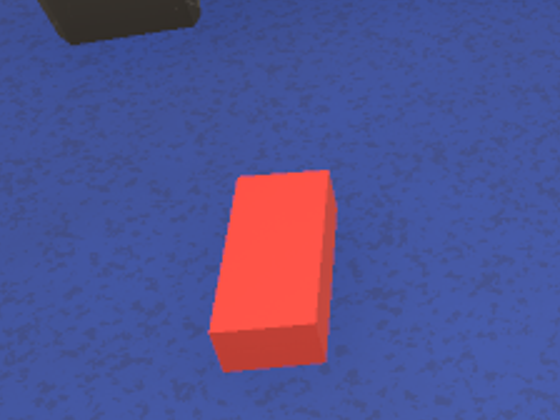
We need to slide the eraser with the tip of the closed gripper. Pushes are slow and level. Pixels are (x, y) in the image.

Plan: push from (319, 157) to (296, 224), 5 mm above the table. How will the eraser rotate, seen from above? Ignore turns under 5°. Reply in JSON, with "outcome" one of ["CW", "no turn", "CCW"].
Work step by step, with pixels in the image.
In the image, it goes mostly down.
The center of mass is at (279, 264). Projected to the push's height, it's at (280, 268).
The push's line passes through the center of mass.
Pushing down, through the center of mass, slides it with almost no turn.
Answer: {"outcome": "no turn"}
